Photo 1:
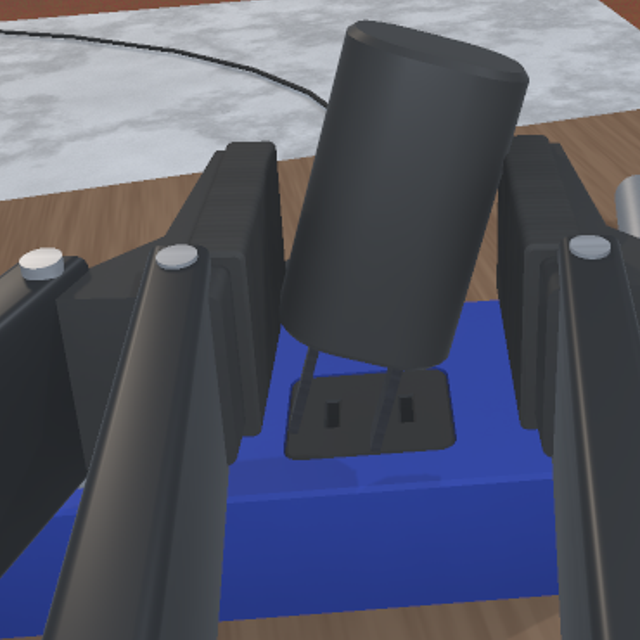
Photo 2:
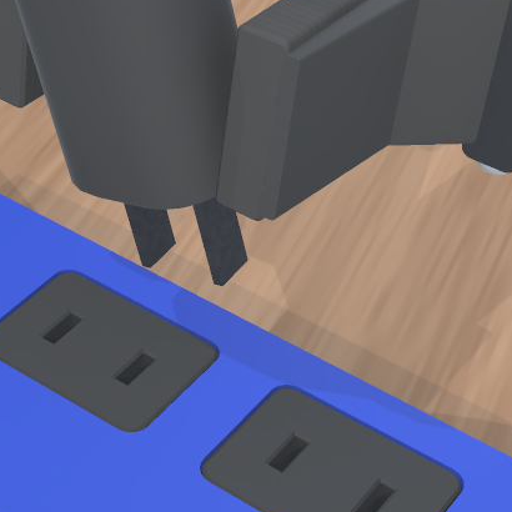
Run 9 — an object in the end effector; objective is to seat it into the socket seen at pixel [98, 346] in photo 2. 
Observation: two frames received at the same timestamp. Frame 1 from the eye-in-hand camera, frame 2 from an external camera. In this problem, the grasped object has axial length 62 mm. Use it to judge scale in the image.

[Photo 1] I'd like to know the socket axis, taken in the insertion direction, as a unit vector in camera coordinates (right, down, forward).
[0.05, 0.94, 0.35]
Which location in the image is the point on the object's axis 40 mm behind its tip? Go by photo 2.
(127, 19)
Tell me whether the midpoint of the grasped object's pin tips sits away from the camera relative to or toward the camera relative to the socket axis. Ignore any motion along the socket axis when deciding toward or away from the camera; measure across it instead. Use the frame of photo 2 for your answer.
Away
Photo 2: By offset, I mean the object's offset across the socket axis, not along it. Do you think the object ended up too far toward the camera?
No
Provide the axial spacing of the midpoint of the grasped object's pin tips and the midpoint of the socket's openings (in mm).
8 mm
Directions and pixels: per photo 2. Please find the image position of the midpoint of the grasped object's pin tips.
(195, 265)
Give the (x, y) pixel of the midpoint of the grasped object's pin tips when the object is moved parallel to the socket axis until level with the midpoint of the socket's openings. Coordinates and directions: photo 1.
(338, 474)
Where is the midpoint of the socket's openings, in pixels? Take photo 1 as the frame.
(369, 410)
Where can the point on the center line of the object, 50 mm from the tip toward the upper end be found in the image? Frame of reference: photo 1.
(417, 127)
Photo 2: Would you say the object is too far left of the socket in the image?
No
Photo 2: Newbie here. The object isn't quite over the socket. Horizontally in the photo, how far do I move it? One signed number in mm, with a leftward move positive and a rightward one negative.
+12 mm
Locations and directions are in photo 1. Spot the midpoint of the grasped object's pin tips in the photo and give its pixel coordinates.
(334, 433)
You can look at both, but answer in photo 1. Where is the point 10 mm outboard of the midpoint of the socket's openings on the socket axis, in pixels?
(365, 361)
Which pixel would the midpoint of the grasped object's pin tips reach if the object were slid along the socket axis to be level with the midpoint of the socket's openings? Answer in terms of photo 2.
(188, 306)
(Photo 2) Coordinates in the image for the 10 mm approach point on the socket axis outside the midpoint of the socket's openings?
(104, 293)
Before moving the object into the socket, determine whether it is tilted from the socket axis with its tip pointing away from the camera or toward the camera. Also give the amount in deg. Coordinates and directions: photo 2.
Toward, 3°
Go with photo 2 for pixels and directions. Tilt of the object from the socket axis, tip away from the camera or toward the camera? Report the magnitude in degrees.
Toward, 3°
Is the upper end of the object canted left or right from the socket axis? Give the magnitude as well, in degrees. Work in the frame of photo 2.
Left, 19°
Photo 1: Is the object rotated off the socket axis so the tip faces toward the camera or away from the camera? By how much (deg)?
Toward, 6°
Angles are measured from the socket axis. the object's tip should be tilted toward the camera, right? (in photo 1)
no
